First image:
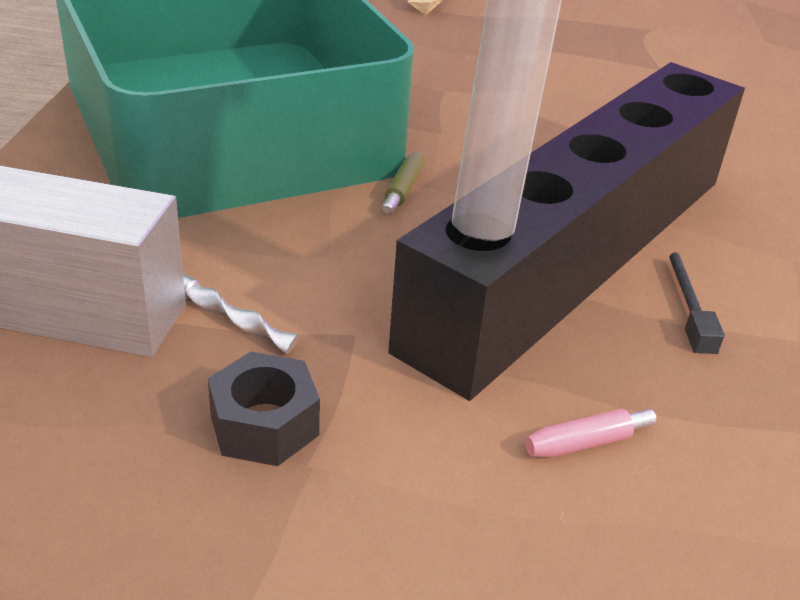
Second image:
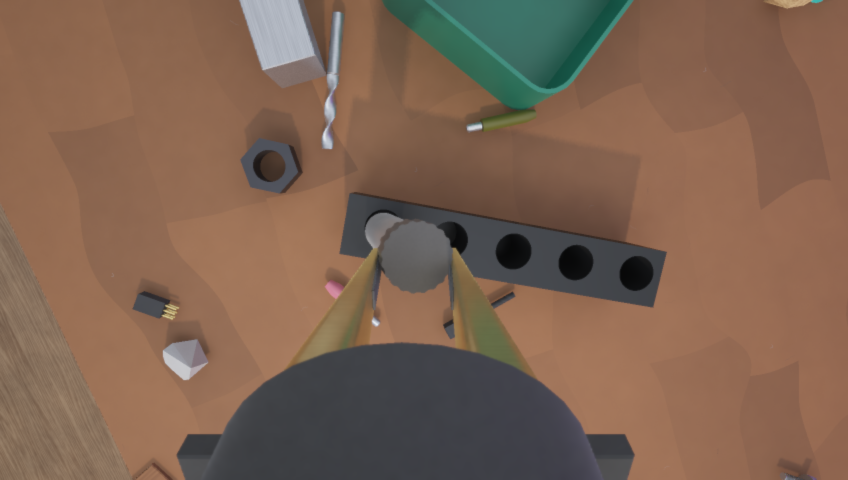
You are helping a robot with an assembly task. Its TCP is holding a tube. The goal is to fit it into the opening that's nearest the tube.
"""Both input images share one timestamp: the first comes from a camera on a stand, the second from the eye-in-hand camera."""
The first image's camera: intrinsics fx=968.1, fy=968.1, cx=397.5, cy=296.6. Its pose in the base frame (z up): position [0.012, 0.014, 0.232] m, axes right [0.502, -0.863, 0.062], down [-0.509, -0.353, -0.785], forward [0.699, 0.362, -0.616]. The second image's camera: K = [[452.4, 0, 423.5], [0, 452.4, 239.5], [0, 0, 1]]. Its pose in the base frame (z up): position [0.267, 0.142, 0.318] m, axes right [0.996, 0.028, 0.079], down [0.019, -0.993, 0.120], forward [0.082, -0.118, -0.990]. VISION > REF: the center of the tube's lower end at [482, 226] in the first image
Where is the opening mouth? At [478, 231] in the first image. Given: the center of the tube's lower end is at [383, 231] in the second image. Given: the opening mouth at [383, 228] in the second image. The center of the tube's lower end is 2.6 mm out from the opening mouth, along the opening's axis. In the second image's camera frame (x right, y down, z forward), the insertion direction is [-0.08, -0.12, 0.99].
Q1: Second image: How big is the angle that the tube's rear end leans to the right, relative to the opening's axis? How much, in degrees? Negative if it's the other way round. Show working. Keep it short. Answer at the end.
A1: Tip at [383, 231]
50 mm back along its center line: [395, 240]
If it were straight, that would be at [382, 241]
The difference has a component of 13.4 px to the right
At about 2.09 px/mm, that's 13.4 / 2.09 = 6.4 mm
Its rear end leans asin(6.4 / 50) = 7° that way, so its tip points to the left
Final answer: 7
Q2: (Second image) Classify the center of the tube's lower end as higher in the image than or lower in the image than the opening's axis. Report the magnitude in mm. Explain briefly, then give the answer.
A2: Tip at [383, 231], opening at [383, 228]
Gap along the axis ≈ 2.6 mm
Pushed straight in, it lands at [383, 230]
Its miss has a component of 2.3 px toward the bottom of the picture
Scale that way ≈ 1.68 px/mm
Offset = 2.3 / 1.68 = 1.4 mm
Final answer: lower, 1.4 mm
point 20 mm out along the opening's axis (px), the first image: [485, 180]
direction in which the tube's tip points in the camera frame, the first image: [-0.12, 0.85, 0.52]
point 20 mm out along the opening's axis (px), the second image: [383, 231]
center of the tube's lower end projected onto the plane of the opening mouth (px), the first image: [481, 233]
